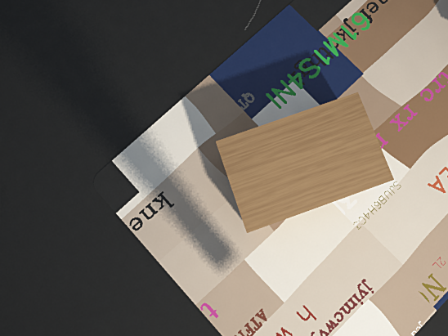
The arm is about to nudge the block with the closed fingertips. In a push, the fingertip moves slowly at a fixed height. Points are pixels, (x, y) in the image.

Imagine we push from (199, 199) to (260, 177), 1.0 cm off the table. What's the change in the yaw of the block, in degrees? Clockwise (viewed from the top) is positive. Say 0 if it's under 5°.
0
